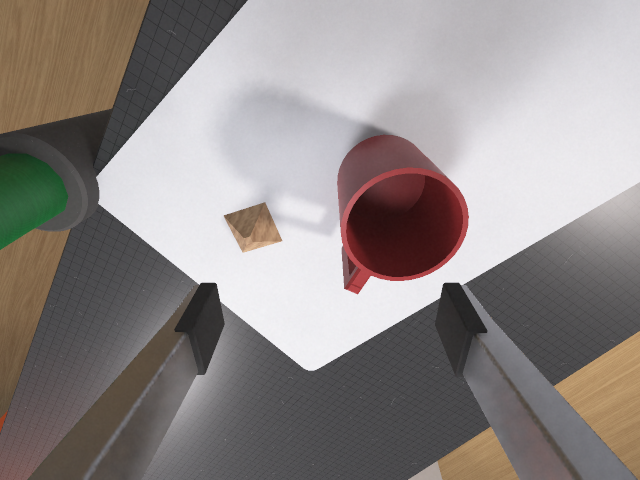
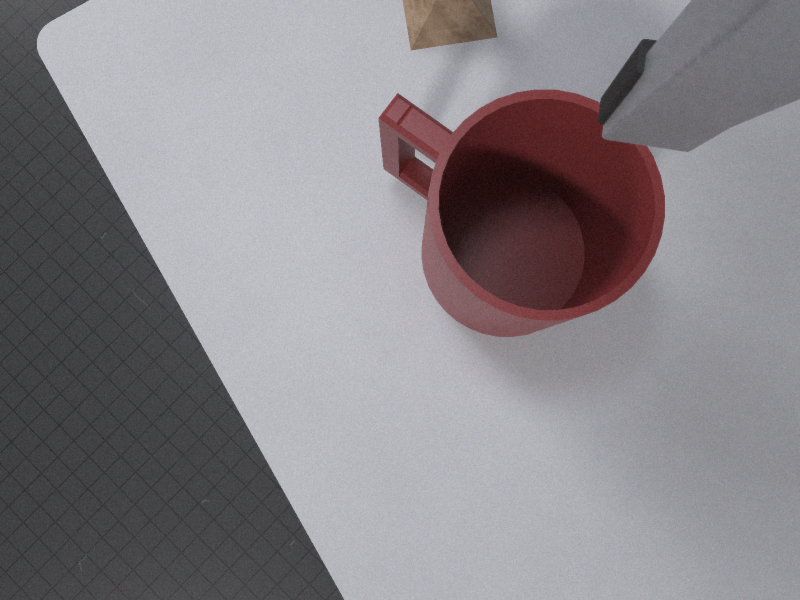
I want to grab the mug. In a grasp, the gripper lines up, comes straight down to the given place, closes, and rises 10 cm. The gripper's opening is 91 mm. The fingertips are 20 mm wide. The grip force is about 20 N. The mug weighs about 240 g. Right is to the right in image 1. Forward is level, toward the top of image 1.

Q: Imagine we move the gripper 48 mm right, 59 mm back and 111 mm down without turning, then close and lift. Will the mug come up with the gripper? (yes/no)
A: yes

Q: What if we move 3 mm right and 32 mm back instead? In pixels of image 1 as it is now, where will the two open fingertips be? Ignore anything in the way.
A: (236, 357) and (432, 358)

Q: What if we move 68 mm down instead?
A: (253, 231) and (405, 230)
